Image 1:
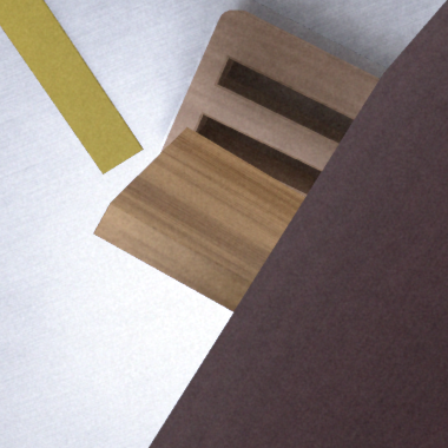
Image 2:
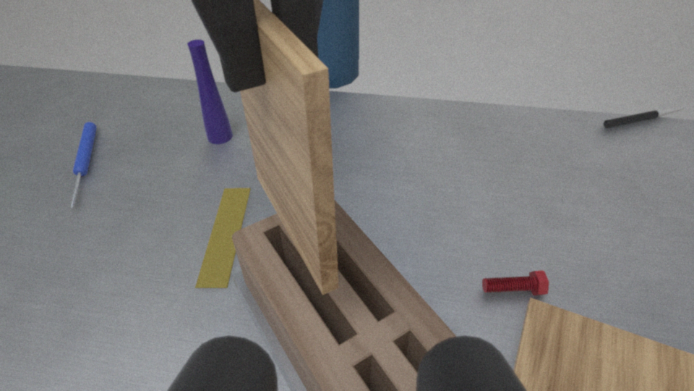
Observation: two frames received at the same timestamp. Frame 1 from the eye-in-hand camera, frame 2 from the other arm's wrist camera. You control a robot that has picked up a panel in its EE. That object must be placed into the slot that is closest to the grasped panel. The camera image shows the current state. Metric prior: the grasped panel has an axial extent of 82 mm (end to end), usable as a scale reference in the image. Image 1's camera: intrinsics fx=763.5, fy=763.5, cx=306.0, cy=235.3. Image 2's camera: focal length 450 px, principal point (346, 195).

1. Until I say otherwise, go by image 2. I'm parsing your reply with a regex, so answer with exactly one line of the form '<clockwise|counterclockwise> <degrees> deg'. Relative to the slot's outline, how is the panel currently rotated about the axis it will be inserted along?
clockwise 5 deg
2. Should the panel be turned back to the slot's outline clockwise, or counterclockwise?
counterclockwise
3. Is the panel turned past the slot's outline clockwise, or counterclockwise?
clockwise
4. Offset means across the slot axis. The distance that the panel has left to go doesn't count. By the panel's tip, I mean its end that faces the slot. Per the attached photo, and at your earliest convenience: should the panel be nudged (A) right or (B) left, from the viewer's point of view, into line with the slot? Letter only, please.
A
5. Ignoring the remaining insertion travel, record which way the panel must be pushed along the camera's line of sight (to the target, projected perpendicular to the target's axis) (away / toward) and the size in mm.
Toward, 1.5 mm
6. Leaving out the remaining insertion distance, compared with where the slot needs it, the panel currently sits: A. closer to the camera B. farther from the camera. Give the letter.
B
